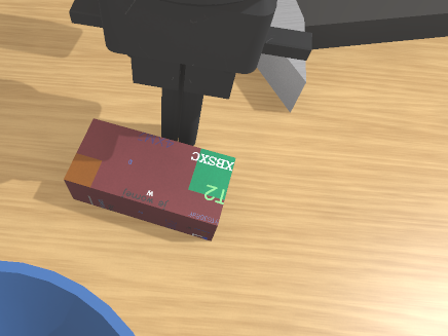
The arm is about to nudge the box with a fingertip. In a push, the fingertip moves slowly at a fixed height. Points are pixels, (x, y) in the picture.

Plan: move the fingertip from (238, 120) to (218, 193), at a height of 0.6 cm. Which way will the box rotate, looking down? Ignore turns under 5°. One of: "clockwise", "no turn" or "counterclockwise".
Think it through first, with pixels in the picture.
In the picture, it goes mostly down.
The center of mass is at (151, 179). Projected to the push's height, it's at (151, 184).
The push's line passes right of the center of mass.
Pushing down, right of the center of mass, turns it clockwise.
Answer: clockwise
